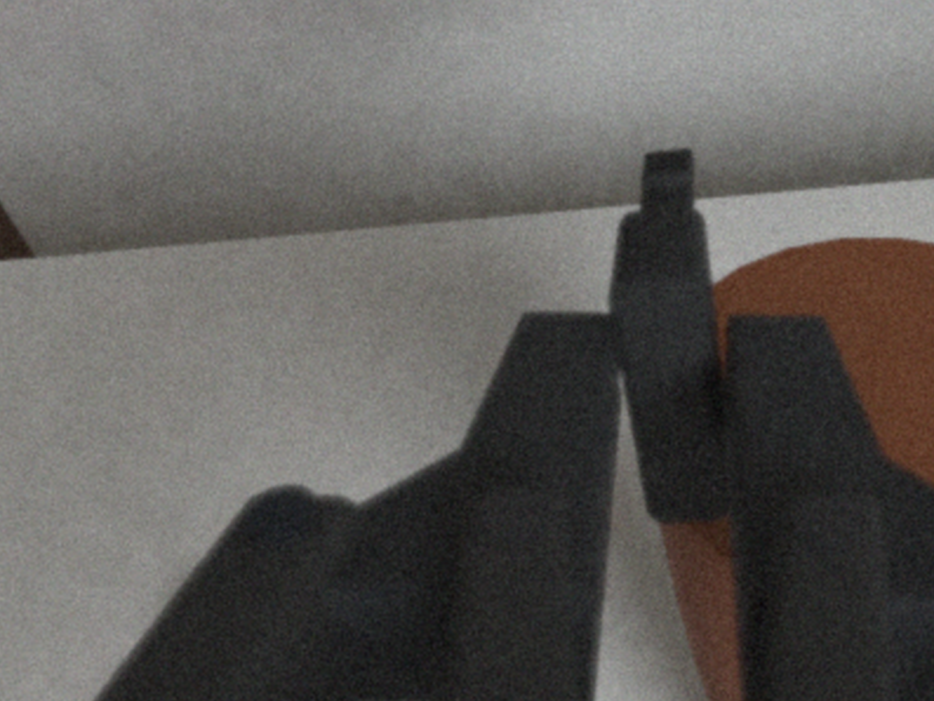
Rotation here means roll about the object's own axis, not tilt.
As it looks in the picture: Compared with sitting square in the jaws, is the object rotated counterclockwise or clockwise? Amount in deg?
Counterclockwise, 7 deg

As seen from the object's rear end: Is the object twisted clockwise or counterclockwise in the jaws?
Counterclockwise

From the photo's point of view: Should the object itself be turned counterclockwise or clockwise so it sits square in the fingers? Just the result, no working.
Clockwise
